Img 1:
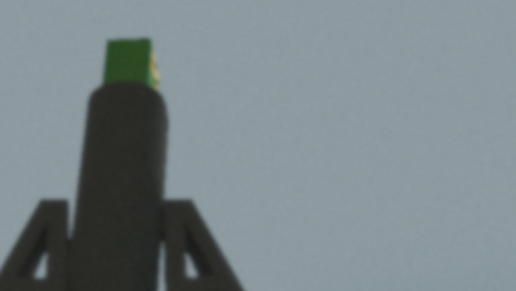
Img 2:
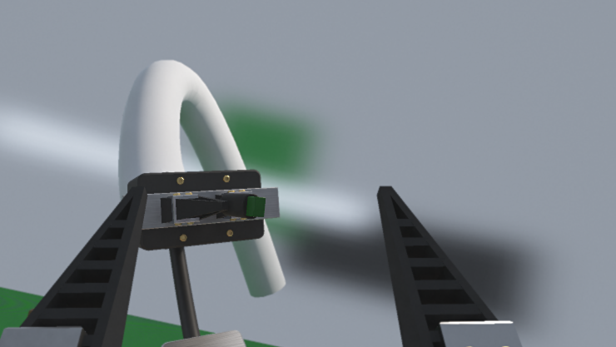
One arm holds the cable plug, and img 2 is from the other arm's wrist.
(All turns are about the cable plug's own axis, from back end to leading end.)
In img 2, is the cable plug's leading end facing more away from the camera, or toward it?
toward
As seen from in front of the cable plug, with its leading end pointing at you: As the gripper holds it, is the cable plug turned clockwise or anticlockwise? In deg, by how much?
9° clockwise
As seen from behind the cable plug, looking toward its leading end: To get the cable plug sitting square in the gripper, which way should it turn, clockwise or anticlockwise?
clockwise
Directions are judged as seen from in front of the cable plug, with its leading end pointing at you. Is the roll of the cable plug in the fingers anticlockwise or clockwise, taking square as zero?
clockwise
